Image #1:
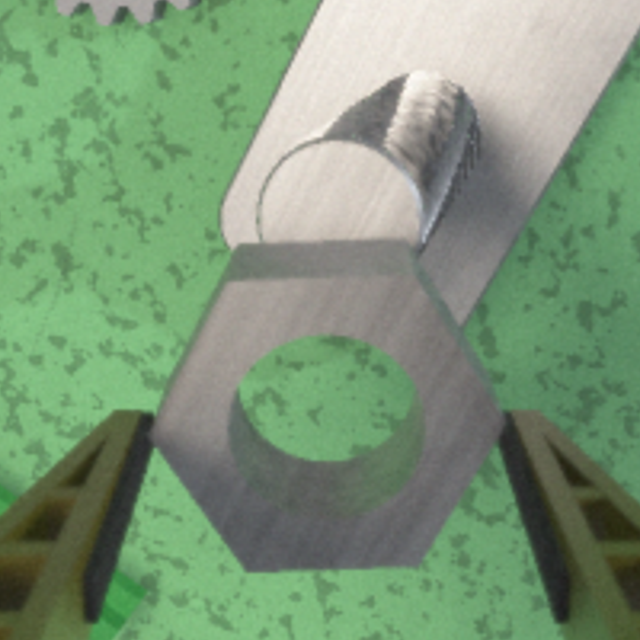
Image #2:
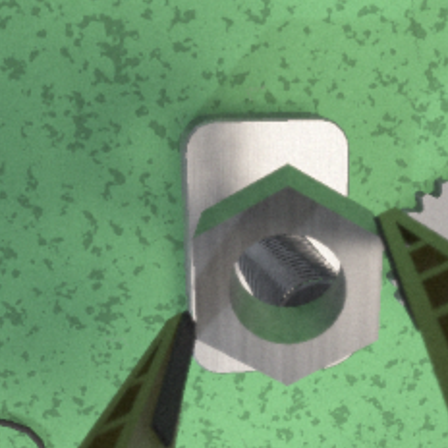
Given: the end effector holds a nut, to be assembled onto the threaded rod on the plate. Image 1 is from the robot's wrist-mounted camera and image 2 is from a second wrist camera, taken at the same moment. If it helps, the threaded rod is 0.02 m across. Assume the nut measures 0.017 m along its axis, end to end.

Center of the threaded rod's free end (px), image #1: (338,223)
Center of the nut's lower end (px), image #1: (326,378)
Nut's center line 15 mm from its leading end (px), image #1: (326,423)
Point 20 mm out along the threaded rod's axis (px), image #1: (302,262)
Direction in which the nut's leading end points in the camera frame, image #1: [0.00, -0.37, 0.93]
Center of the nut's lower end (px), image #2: (287,258)
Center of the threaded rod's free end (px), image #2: (320,326)
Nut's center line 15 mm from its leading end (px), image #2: (287,286)
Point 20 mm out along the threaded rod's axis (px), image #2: (344,362)
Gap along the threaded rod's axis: 3.6 mm
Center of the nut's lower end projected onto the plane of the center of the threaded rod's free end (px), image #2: (284,253)
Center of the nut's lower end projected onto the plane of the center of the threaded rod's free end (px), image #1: (332,369)
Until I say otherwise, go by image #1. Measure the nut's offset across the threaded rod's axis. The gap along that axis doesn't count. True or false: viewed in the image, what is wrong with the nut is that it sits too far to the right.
False
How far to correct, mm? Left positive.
-0.7 mm
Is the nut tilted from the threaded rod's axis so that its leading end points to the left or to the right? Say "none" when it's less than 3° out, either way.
Left
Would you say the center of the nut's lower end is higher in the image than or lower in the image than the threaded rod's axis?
Lower
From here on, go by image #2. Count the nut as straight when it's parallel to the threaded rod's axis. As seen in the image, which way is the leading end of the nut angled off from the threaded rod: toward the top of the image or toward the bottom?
top
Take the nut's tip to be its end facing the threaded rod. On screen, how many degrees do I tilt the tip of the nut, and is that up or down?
5°, down
